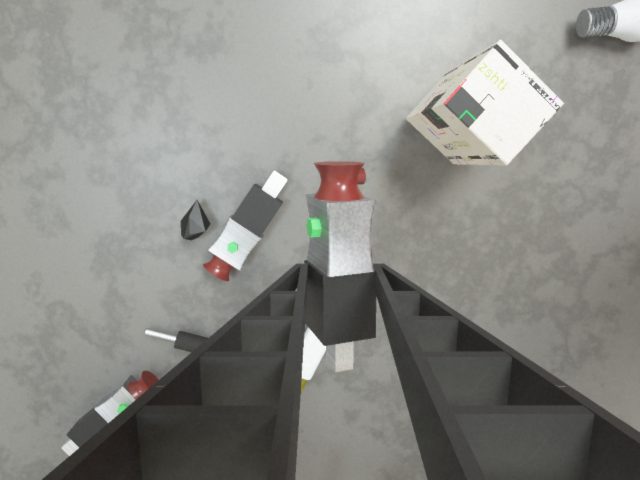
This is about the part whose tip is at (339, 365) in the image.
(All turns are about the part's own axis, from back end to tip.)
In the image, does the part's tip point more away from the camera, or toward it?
Away
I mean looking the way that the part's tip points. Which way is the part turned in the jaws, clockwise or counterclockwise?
Counterclockwise
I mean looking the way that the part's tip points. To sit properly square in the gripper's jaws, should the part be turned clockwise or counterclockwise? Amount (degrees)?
Clockwise, 19°
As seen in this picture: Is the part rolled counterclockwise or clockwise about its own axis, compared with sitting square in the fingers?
Counterclockwise
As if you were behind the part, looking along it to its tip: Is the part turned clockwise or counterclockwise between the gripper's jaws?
Counterclockwise
